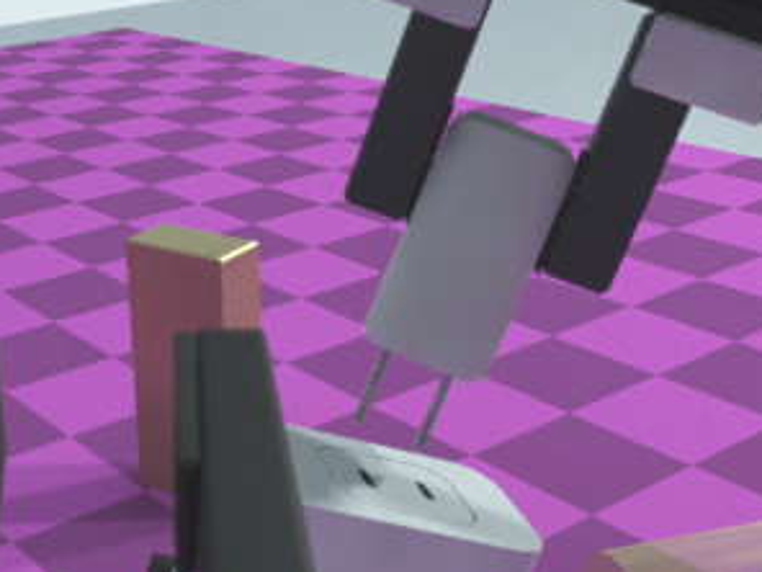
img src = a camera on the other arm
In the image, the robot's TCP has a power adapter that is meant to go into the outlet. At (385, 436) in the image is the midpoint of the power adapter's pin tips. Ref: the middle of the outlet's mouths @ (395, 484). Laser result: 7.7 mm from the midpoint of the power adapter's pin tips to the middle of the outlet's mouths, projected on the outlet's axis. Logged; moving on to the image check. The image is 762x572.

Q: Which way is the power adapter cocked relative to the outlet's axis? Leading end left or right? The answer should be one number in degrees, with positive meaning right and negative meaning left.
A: -1
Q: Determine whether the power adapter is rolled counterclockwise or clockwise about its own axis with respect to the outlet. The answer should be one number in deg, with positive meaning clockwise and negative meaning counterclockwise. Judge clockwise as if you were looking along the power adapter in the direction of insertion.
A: +24
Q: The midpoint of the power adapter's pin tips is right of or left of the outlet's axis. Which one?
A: left
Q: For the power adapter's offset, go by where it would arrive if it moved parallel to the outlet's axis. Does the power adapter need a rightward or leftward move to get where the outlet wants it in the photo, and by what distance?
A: Rightward, 5 mm
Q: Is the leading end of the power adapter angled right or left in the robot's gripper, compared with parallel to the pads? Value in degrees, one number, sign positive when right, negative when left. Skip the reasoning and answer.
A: -2
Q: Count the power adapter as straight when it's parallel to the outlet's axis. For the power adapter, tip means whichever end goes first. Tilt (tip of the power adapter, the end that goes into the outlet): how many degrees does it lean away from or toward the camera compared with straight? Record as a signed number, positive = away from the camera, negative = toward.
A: -15°
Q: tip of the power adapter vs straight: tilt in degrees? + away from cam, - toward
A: -15°
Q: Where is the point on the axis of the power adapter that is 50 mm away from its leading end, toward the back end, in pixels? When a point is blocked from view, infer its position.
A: (488, 199)
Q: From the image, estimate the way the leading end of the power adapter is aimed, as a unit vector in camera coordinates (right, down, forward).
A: [-0.39, 0.92, 0.03]
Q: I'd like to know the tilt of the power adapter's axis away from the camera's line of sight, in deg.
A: 86°
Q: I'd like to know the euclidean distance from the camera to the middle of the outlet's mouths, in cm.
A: 25.7 cm
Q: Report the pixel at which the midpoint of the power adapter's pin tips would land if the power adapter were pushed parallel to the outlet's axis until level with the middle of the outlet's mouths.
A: (371, 470)
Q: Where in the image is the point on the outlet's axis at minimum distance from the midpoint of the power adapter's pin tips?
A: (410, 449)
